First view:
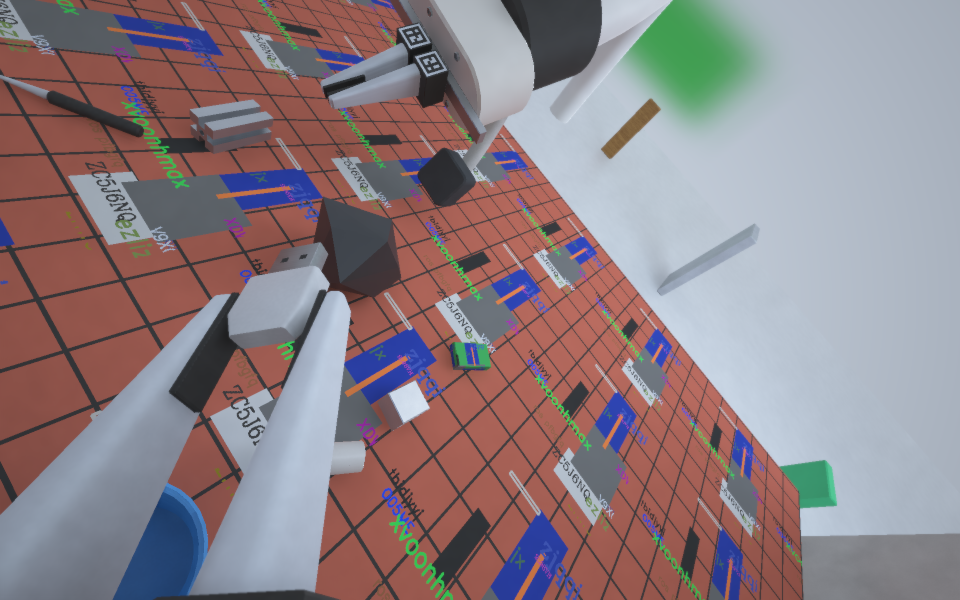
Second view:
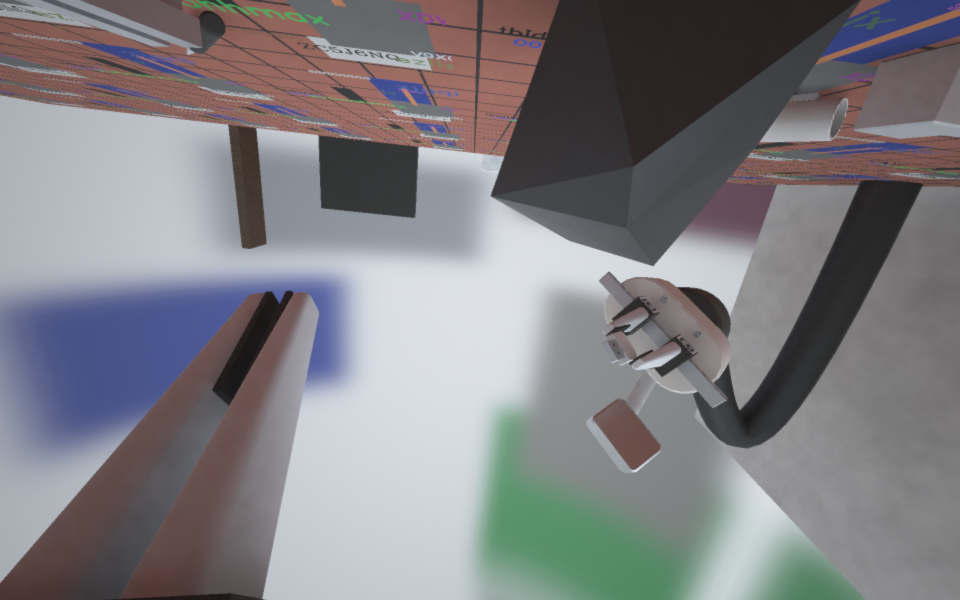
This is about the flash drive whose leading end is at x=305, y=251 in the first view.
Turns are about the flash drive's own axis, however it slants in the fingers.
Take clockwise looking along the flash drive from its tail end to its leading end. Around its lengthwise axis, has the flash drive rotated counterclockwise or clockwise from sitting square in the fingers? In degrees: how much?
Counterclockwise, 11°

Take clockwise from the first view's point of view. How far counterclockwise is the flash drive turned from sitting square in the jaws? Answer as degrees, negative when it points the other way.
11

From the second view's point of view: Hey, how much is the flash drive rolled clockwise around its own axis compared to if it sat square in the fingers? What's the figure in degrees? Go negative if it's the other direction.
11

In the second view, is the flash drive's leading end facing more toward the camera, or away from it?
Toward
